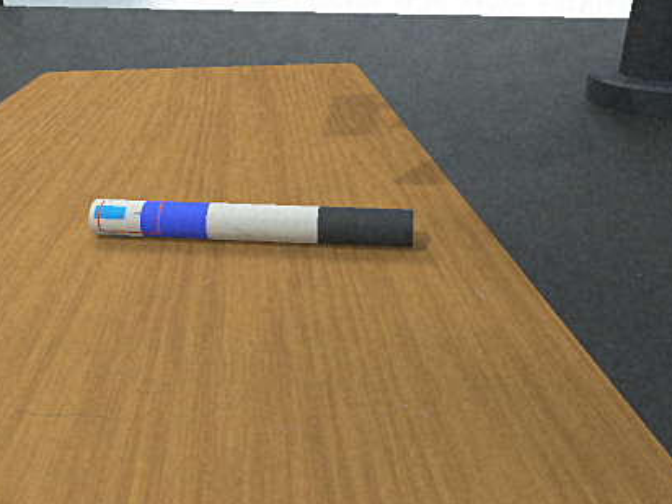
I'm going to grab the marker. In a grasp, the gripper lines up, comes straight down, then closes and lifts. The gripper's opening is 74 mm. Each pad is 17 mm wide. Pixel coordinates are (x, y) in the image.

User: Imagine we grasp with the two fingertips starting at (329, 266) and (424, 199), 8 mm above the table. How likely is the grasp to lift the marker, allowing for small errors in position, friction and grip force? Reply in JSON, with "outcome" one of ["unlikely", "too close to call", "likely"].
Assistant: {"outcome": "too close to call"}
